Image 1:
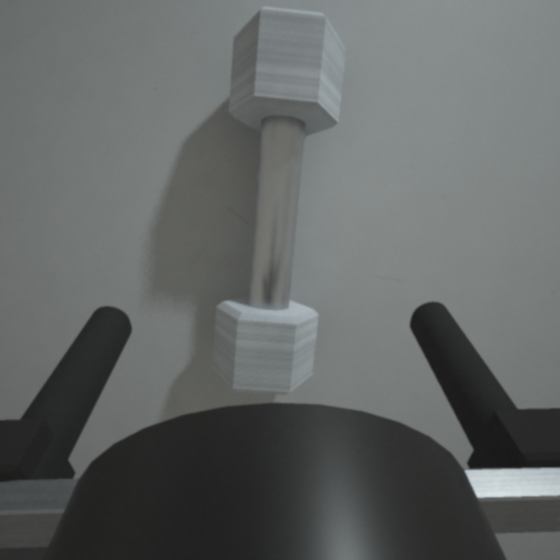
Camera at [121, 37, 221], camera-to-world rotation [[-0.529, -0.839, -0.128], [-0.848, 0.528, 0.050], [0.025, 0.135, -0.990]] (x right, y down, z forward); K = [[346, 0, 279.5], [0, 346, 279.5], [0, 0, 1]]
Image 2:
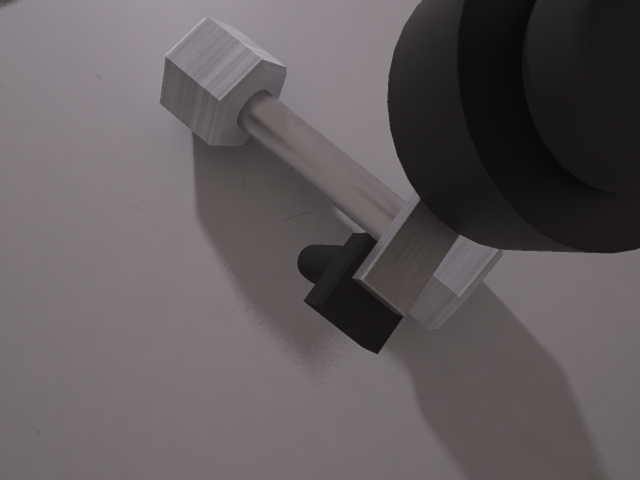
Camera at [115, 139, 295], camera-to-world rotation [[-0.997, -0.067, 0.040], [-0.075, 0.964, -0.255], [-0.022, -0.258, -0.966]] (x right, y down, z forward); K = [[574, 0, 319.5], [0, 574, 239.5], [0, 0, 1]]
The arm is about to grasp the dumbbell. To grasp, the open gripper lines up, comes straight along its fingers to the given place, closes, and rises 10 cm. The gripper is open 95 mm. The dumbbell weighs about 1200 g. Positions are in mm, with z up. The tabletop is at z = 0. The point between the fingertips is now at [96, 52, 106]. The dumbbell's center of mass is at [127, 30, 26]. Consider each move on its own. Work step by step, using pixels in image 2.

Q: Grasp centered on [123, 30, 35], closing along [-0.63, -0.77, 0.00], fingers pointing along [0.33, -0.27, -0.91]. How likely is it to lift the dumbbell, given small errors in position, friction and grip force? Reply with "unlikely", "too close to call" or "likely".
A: Open fingertips: [264, 228] and [398, 96]
Their height above the table: 35 mm
Way in: clear.
The fingers overlap it by 6 mm from their tips.
They meet a corner or a slope.
That's too steep for friction to hold.
Answer: unlikely

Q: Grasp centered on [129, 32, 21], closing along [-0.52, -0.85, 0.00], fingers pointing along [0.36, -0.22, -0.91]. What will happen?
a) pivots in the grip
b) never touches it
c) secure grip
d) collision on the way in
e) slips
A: Open fingertips: [264, 246] and [373, 104]
Their height above the table: 21 mm
Way in: clear.
The fingers overlap it by 21 mm from their tips.
Width at the pads: 24 mm
Once gripped, the pads press on it about 5° from head-on.
Weight: about 1200 g
Center of mass: [325, 167]
The pads can hold that.
Answer: c
